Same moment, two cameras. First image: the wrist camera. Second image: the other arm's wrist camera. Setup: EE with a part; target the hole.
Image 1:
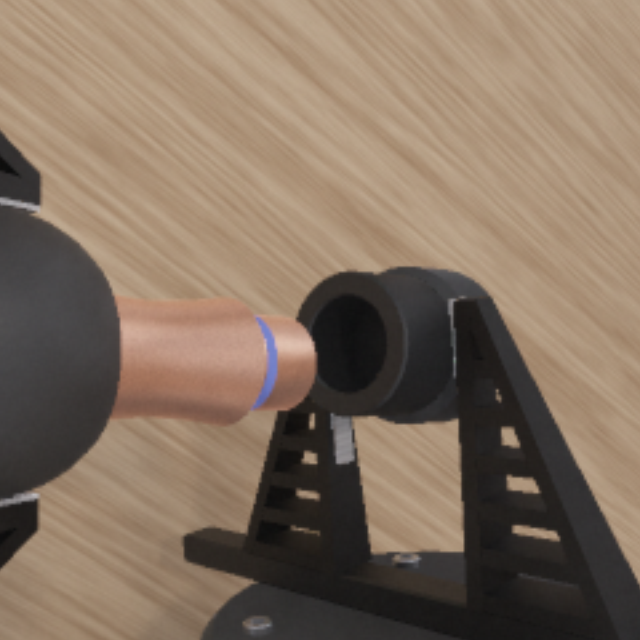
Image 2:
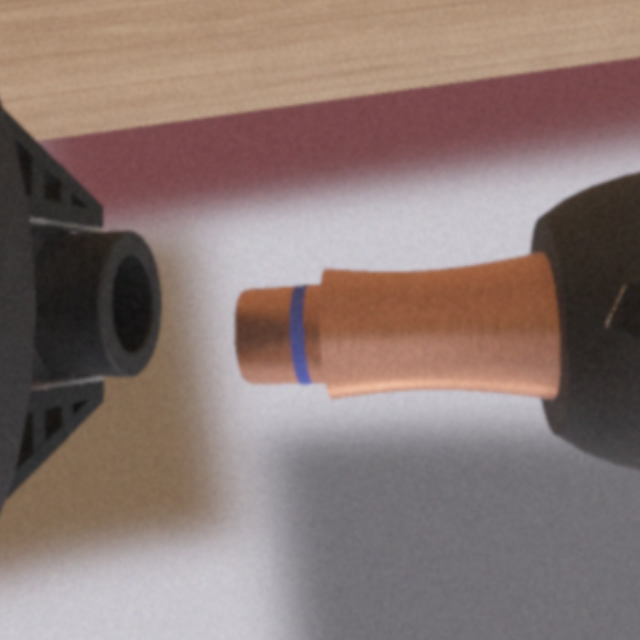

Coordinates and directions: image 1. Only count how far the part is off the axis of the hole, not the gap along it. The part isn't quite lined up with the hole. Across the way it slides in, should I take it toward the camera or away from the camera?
away

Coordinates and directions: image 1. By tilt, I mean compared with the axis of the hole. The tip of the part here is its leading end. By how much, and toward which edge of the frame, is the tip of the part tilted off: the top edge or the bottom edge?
2° toward the bottom edge

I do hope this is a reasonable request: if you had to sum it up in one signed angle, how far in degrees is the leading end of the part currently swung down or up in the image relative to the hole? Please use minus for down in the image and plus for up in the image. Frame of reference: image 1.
-2°

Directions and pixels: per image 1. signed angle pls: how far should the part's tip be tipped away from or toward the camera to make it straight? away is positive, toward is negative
+3°

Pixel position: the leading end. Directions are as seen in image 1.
(283, 363)

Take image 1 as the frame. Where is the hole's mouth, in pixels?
(344, 344)

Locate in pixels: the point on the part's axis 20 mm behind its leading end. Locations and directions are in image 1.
(167, 359)

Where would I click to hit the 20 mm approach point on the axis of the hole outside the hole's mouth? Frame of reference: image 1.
(250, 342)

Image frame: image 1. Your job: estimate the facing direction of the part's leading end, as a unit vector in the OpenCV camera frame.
[0.85, 0.03, 0.53]

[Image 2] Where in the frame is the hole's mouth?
(134, 303)

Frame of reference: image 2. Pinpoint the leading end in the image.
(245, 336)

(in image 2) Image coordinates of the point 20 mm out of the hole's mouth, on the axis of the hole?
(264, 303)

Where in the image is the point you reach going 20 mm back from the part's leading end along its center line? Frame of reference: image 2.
(403, 330)

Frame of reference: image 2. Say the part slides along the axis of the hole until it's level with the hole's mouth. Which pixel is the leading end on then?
(126, 334)

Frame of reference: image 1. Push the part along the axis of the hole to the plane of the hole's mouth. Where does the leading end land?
(369, 364)
